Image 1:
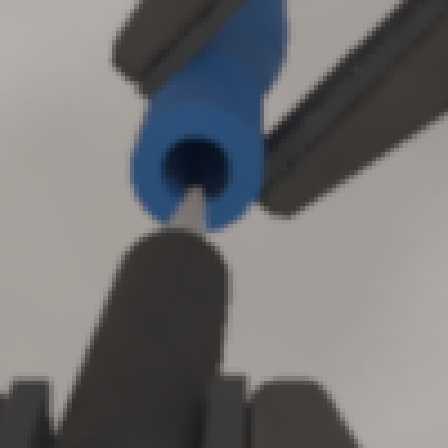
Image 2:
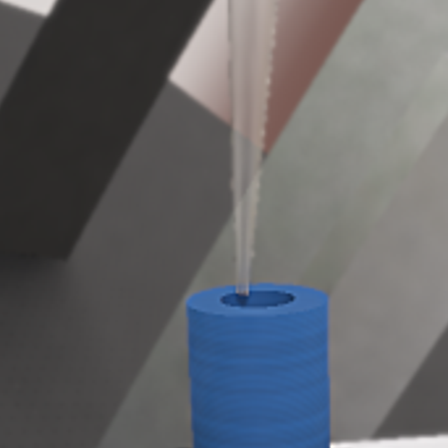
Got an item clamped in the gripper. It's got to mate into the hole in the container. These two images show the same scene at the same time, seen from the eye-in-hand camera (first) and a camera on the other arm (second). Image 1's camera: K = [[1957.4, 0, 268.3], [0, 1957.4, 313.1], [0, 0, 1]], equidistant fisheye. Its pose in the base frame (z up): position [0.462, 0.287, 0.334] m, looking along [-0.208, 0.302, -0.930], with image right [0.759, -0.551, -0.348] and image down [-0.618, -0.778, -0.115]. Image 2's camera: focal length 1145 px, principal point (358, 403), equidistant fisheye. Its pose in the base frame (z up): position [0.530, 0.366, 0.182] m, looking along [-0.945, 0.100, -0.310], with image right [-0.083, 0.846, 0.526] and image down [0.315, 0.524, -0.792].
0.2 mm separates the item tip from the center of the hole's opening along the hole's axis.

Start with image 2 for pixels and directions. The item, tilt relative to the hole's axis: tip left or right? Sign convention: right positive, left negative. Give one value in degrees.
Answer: -3

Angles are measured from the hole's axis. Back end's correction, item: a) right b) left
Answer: b

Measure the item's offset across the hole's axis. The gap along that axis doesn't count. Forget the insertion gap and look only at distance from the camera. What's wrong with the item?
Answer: Too far from the camera.

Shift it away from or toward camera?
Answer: Toward

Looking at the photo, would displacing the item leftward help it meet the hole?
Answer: No

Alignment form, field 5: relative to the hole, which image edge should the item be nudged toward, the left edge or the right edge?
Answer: Right edge

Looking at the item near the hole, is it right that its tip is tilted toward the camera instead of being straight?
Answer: No

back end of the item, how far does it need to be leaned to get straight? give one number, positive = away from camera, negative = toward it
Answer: +3°

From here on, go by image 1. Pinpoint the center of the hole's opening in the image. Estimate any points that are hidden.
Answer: (196, 170)

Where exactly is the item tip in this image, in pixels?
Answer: (196, 193)

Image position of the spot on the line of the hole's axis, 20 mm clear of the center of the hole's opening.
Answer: (187, 222)

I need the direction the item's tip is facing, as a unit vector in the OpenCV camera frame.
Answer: [0.01, -0.24, 0.97]

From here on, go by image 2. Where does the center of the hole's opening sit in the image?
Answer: (257, 298)

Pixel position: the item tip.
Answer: (242, 293)

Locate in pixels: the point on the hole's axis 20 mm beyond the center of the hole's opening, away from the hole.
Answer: (253, 91)

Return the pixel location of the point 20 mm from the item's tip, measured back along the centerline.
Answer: (249, 89)

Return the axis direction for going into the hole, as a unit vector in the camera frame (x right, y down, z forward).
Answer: [0.00, 0.95, 0.32]

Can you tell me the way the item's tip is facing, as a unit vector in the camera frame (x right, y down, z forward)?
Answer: [-0.06, 0.93, 0.37]

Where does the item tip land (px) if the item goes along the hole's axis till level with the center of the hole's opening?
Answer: (242, 295)

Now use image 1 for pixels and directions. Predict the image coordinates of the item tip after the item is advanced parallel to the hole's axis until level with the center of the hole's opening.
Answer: (196, 192)
